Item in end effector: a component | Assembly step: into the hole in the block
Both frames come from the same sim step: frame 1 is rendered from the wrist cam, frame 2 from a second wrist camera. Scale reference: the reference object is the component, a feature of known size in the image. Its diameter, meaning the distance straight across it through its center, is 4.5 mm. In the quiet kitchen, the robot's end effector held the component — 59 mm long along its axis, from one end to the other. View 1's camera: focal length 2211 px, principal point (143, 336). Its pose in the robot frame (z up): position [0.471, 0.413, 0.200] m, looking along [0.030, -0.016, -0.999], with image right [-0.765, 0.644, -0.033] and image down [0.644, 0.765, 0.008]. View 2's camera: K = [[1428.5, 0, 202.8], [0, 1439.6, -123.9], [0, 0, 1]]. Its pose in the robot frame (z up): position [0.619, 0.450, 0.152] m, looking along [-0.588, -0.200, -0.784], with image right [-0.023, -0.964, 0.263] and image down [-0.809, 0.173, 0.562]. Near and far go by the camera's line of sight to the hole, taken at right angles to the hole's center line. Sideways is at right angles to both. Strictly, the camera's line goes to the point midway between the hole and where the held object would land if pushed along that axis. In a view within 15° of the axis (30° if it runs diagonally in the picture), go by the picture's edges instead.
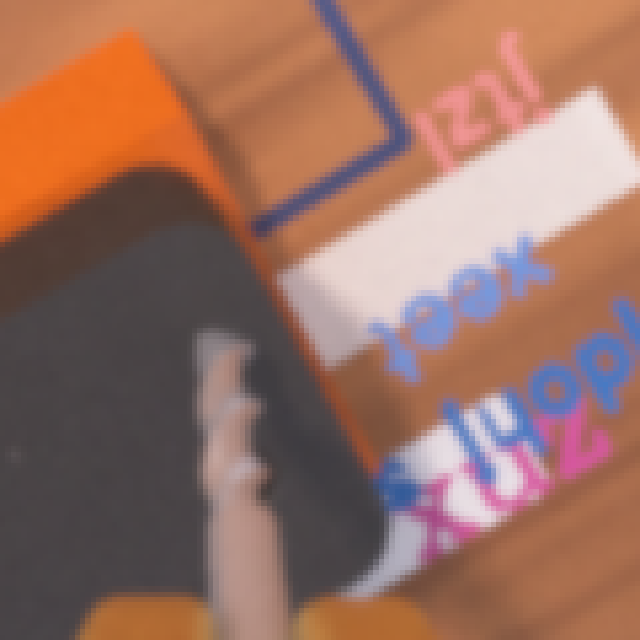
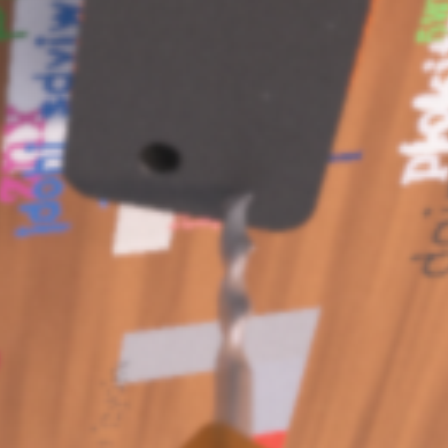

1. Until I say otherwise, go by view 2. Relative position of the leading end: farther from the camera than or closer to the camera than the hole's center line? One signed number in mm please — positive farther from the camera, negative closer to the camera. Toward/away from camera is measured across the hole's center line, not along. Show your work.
View 2: leading end at (237, 200), hole at (159, 160)
View 1: leading end at (224, 346), hole at (241, 484)
Let g be the gap along the axis, d the offset away from view 2's camera, and s the offset to the right in view 2
s ≈ 10.9 mm
In view 2 it looks 3.5 mm out along the axis: 0.7 g + 0.72 d - 0.03 s = 3.5
In view 1 it looks 3.5 mm across the axis (right is positive): 0.99 d - 0.12 s = 3.5
Solving: g = 0.5 mm, d = 4.9 mm
Final answer: 4.9
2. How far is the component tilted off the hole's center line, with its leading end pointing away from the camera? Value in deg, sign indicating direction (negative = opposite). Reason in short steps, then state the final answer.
Leading end at (237, 200)
30 mm back along its center line: (234, 363)
If it were straight, that would be at (218, 388)
The difference has a component of 24.5 px closer to the camera
At about 5.73 px/mm, that's 24.5 / 5.73 = 4.3 mm
Its rear end leans asin(4.3 / 30) = 8° that way, so its leading end points farther from the camera
Final answer: 8
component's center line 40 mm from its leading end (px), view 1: (246, 583)
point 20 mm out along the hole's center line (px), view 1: (294, 591)
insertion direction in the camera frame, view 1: [-0.14, -0.32, 0.94]
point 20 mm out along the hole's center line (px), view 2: (140, 277)
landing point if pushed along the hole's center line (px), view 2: (237, 198)
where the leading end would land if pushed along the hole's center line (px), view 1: (223, 344)
